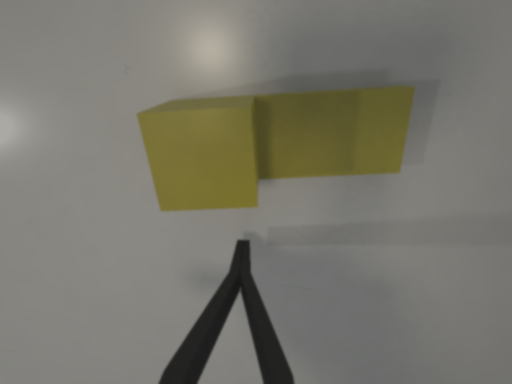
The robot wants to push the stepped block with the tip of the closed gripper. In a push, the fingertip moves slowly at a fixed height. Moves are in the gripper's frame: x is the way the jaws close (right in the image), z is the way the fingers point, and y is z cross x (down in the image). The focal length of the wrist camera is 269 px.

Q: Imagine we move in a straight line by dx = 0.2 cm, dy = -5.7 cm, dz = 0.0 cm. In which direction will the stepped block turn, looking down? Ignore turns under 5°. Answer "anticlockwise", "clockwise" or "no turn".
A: no turn

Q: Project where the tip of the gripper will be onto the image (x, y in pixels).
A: (247, 168)
